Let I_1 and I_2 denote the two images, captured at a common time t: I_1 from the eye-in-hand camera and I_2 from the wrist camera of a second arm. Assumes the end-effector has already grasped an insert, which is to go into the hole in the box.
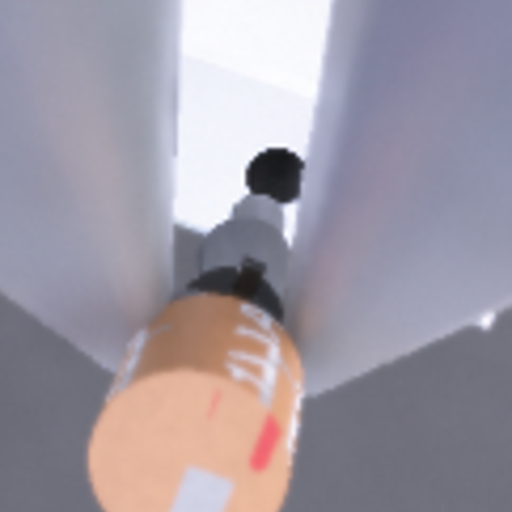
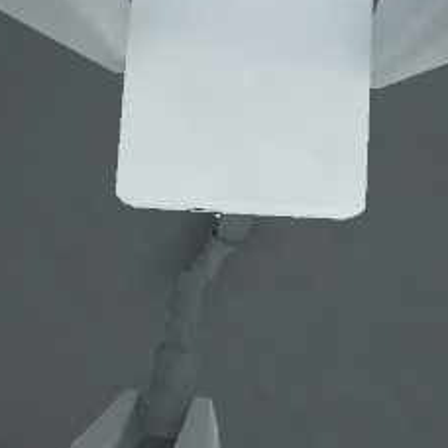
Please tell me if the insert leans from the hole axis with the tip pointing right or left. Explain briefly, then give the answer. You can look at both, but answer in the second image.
Tip at (189, 273)
10 mm back along its center line: (175, 358)
If it were straight, that would be at (185, 359)
The difference has a component of 10.3 px left
At about 8.78 px/mm, that's 10.3 / 8.78 = 1.2 mm
Its back end leans asin(1.2 / 10) = 7° that way, so its tip points right
Answer: right
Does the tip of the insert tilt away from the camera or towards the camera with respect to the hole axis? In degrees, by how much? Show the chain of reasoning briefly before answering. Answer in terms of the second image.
If it were straight, the insert would be seen about 91° from end-on
It's seen about 84° from end-on
Its back end leans 91 - 84 = 7° towards the camera, so its tip points away from the camera
Answer: 7° away
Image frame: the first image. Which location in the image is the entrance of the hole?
(277, 177)
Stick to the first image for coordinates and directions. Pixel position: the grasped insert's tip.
(257, 220)
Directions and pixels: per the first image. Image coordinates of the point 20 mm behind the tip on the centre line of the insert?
(228, 323)
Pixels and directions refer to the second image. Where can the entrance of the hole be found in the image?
(204, 209)
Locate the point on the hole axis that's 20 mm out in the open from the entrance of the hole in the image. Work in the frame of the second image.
(195, 381)
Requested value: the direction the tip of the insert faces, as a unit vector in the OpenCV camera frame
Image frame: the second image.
[0.15, -0.93, 0.34]
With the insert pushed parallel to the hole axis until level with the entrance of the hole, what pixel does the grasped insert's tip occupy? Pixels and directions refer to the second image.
(193, 209)
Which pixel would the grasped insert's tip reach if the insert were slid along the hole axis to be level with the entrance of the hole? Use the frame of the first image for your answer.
(259, 171)
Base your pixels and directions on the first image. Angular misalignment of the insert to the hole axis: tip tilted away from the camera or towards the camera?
away
